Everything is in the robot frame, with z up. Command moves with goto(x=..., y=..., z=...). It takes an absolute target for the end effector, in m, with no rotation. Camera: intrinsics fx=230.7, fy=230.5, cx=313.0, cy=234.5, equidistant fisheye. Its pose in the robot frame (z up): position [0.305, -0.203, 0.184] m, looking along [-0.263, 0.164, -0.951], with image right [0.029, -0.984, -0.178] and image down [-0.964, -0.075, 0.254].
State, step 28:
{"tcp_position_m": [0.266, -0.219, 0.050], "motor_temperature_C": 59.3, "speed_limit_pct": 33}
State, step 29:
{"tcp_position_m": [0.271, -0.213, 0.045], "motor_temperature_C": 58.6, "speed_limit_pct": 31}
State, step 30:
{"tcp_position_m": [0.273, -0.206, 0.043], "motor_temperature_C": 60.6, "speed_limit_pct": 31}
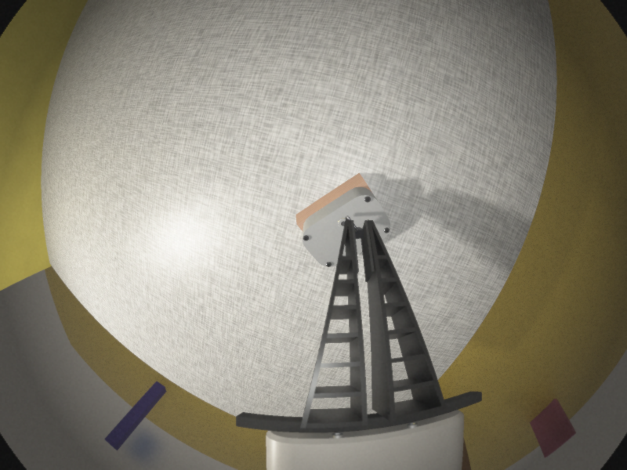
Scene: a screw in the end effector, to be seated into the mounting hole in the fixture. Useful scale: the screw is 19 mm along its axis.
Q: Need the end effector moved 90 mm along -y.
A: goto(x=0.273, y=-0.296, z=0.043)
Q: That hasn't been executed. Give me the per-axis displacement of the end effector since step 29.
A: [0.002, 0.007, -0.002]
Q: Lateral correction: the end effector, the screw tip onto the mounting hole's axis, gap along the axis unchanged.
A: goto(x=0.268, y=-0.204, z=0.042)
